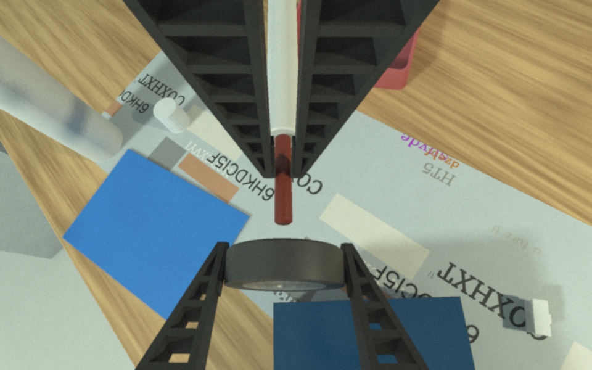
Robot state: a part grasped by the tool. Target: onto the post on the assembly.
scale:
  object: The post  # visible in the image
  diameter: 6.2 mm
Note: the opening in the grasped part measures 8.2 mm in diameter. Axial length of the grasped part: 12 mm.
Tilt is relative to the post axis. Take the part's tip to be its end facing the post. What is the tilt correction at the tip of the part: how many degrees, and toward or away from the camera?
3° toward the camera

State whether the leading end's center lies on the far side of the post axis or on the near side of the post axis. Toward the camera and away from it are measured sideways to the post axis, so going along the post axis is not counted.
Far side

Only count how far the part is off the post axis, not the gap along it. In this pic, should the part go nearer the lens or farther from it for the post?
Nearer
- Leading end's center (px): (285, 251)
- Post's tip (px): (283, 224)
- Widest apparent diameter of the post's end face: 13 px
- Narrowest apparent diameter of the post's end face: 3 px
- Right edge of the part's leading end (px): (342, 252)
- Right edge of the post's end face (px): (290, 223)
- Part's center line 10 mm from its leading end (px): (284, 280)
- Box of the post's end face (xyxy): [277, 222, 290, 225]
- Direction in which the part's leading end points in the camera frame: [0.01, -0.92, 0.39]
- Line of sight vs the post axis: 76°
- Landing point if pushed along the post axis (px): (284, 229)
